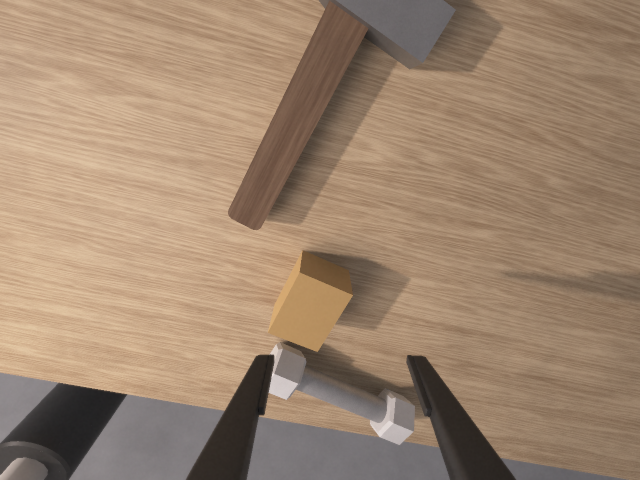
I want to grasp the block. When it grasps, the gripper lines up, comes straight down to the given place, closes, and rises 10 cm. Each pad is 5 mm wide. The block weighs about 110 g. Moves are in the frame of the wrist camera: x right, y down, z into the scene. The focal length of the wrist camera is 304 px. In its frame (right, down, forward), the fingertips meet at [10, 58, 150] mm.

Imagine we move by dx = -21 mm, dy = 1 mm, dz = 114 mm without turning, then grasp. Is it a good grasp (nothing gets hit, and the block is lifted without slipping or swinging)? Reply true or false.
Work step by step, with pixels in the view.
Open fingertips: [269, 307] and [344, 308]
Their height above the table: 27 mm
Way in: clear.
The fingers overlap it by 14 mm from their tips.
Width at the pads: 53 mm
Once gripped, the pads press on it about 25° from head-on.
Weight: about 110 g
Center of mass: [309, 300], 3 mm horizontally from the middle of where it's gripped
The pads can hold that.
Answer: true

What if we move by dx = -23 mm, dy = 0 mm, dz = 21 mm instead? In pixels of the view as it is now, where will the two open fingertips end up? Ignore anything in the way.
[239, 342] and [354, 343]

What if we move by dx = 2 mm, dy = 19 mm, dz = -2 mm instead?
[278, 398] and [412, 399]
